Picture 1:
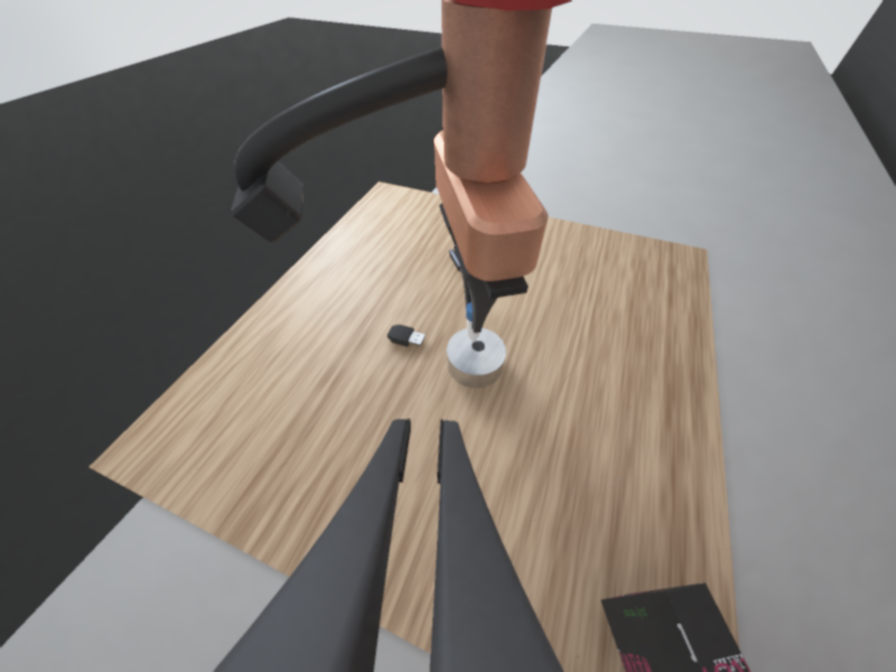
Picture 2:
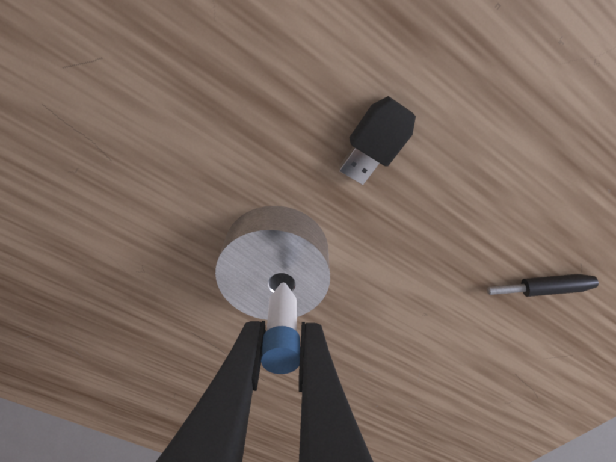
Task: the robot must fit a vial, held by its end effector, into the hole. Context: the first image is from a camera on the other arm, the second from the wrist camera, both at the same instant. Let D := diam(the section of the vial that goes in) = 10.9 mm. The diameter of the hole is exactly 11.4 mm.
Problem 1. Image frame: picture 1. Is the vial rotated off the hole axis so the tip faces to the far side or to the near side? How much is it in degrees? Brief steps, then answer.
Tip at [473, 341]
10 mm back along its center line: [473, 333]
If it were straight, that would be at [473, 333]
The difference has a component of 0.4 px to the far side
At about 0.95 px/mm, that's 0.4 / 0.95 = 0.4 mm
Its rear end leans asin(0.4 / 10) = 2° that way, so its tip points to the near side
Final answer: 2° to the near side
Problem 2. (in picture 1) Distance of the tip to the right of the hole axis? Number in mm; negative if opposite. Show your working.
Tip at [473, 341], hole at [478, 345]
Gap along the axis ≈ 6.4 mm
Pushed straight in, it lands at [472, 345]
Its miss has a component of 5.8 px left
Scale that way ≈ 1.17 px/mm
Offset = 5.8 / 1.17 = 5.0 mm
Final answer: -5.0
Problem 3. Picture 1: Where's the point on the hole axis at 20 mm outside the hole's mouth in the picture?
[479, 330]
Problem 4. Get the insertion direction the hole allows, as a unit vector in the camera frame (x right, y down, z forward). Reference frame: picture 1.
[0.01, 0.62, 0.78]
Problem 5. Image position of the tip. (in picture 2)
[283, 285]
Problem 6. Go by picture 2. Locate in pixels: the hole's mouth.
[281, 284]
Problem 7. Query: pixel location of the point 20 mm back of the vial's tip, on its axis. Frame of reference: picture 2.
[282, 319]
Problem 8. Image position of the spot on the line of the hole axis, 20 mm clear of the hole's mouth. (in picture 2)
[278, 316]
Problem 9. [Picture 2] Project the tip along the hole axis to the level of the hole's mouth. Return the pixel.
[284, 275]
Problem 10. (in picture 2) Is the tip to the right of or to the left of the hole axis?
right
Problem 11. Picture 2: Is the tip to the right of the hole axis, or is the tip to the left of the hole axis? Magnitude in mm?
0.7 mm right
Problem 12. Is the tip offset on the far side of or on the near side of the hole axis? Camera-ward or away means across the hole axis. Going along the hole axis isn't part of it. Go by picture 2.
near side
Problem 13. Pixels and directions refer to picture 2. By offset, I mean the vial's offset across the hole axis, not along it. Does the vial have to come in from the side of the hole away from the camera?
No
